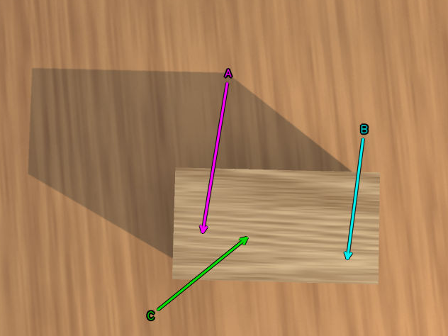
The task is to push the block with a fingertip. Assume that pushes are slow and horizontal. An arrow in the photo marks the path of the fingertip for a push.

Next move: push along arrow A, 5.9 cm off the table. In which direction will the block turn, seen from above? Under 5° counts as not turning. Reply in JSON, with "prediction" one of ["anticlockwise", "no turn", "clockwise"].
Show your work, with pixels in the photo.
The push goes from (227, 83) to (202, 232).
In the photo, it goes mostly down.
The center of mass is at (272, 222).
The push's line passes left of the center of mass.
Pushing down, left of the center of mass, turns it counterclockwise.
Answer: {"prediction": "anticlockwise"}
